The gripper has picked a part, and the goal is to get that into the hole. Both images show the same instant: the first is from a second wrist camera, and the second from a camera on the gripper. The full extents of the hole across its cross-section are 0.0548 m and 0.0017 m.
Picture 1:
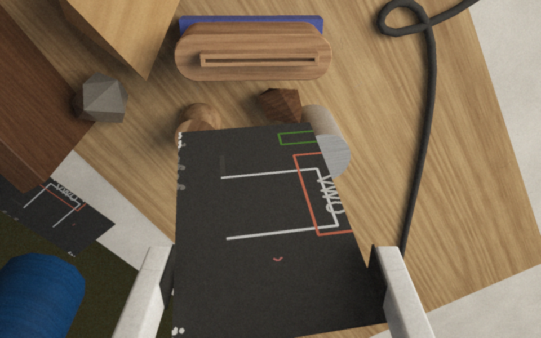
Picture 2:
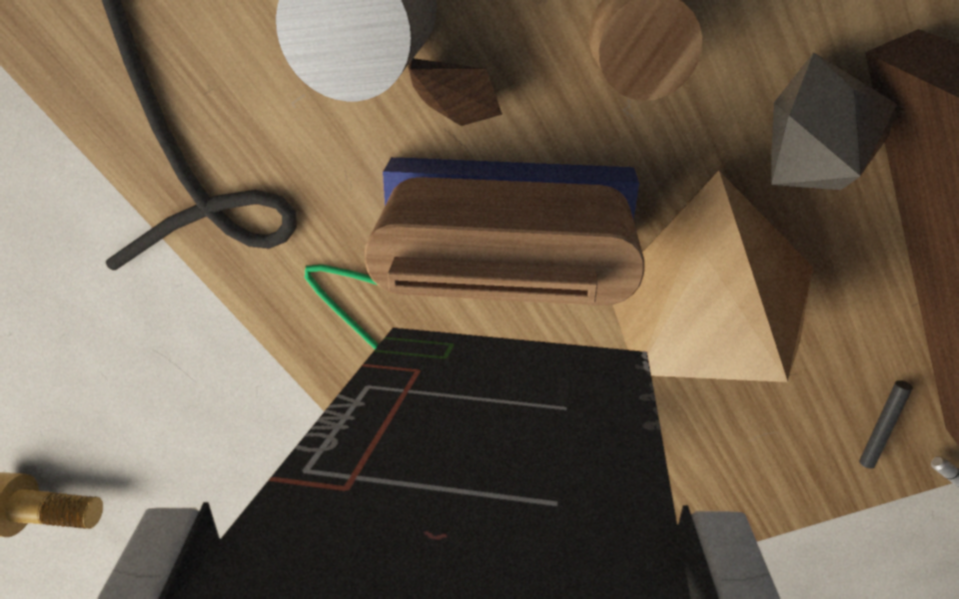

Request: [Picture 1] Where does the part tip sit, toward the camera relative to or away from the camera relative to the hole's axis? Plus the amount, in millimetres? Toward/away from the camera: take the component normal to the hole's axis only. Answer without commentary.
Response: Away, 14.8 mm
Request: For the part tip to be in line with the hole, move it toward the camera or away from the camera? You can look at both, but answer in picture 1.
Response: Toward
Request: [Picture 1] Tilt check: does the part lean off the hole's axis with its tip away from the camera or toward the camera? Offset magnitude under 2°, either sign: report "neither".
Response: Toward
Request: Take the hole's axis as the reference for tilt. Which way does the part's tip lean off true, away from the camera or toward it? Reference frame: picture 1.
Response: Toward
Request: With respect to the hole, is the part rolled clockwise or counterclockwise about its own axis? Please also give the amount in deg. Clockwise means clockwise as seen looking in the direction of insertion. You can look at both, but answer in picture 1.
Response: Counterclockwise, 0.5°
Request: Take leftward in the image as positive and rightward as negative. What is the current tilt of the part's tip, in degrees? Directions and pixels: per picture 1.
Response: 4.9°
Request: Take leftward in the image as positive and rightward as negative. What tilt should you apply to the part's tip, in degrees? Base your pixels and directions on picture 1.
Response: -4.9°
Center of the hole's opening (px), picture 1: (260, 60)
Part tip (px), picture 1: (245, 127)
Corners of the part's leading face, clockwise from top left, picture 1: (182, 131), (306, 122), (306, 123), (182, 133)
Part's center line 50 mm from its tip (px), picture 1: (263, 223)
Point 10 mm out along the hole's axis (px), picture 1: (260, 66)
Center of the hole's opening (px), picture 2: (491, 288)
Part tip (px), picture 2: (516, 340)
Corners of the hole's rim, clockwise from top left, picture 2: (397, 280), (586, 290), (585, 295), (398, 286)
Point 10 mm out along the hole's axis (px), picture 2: (489, 307)
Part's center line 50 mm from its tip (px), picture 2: (474, 476)
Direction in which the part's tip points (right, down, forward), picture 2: [0.16, -0.32, 0.93]
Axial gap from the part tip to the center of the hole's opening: 46.4 mm
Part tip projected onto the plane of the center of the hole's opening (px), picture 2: (521, 241)
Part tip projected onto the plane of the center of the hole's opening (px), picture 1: (245, 90)
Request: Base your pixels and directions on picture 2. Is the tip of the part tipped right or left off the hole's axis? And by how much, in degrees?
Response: Right, 6.1°
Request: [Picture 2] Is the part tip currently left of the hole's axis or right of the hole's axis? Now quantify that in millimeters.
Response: Right, 7.2 mm
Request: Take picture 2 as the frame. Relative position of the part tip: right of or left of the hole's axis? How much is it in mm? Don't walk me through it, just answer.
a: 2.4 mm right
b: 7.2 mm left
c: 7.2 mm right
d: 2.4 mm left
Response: c
